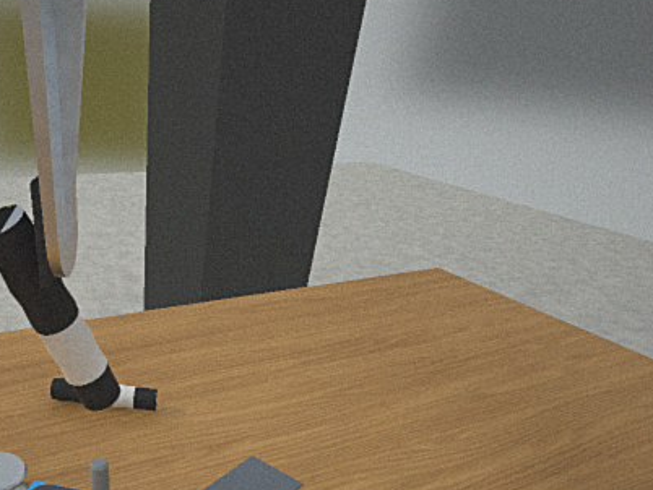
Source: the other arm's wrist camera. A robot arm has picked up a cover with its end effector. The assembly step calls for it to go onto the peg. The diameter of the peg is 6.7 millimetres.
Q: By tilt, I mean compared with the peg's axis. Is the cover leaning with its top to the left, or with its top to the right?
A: Top to the left
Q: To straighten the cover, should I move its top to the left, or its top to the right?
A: Top to the right
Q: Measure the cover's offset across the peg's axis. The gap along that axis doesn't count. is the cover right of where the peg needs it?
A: yes
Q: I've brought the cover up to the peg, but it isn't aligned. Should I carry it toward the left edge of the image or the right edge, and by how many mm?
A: The left edge, 1.7 mm
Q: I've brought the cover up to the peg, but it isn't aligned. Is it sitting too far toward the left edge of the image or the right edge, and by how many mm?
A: The right edge, 1.7 mm
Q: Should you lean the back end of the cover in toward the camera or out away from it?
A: away
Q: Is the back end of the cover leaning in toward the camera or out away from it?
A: toward
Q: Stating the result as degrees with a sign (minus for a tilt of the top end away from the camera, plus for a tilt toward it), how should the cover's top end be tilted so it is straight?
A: -13°
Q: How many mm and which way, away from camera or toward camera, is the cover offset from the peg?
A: 4.3 mm away from the camera.
